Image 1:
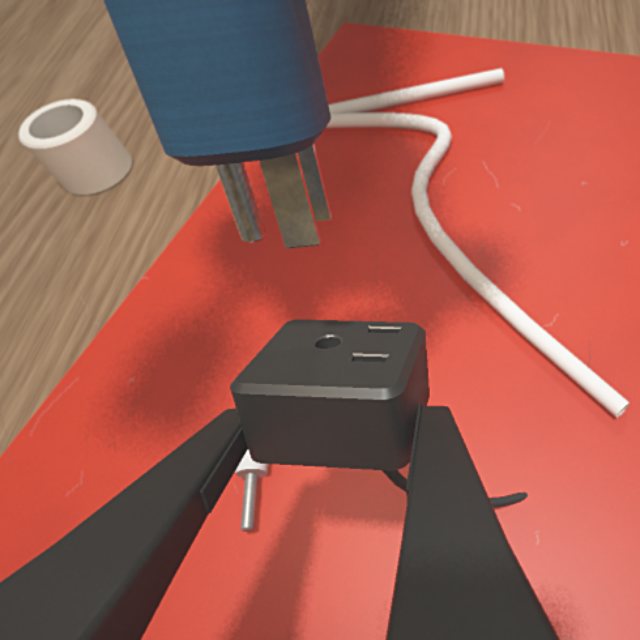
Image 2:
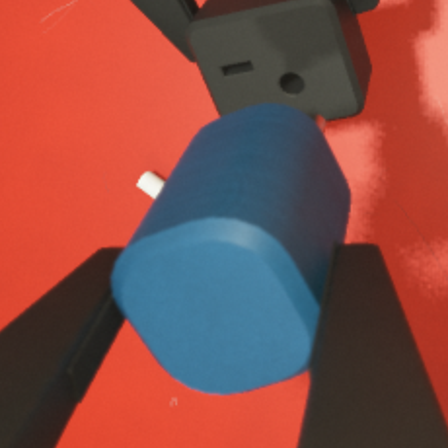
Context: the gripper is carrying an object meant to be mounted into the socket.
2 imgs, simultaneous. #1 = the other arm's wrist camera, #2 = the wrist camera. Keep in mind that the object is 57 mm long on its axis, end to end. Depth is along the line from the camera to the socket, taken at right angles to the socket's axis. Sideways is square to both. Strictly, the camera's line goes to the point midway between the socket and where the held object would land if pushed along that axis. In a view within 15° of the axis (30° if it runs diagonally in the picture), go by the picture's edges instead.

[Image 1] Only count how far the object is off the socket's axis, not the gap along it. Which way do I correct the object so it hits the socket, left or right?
right

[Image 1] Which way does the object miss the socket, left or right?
left

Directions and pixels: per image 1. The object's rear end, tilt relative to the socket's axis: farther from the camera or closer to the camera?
closer

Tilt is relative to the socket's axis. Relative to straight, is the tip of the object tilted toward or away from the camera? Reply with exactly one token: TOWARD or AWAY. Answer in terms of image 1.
AWAY

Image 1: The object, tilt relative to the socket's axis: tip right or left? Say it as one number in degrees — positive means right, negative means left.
5

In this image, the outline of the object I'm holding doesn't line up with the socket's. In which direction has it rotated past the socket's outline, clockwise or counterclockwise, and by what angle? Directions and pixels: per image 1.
Counterclockwise, 8°.

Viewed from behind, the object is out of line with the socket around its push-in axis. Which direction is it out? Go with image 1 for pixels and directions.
Counterclockwise
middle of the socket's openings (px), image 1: (353, 342)
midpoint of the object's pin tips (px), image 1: (284, 235)
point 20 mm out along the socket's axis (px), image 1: (340, 254)
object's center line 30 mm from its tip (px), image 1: (231, 62)
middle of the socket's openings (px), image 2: (267, 89)
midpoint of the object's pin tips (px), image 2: (288, 133)
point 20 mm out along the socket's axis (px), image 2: (247, 136)
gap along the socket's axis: 24.2 mm
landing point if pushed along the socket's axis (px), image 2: (308, 76)
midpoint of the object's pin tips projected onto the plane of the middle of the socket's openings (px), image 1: (306, 343)
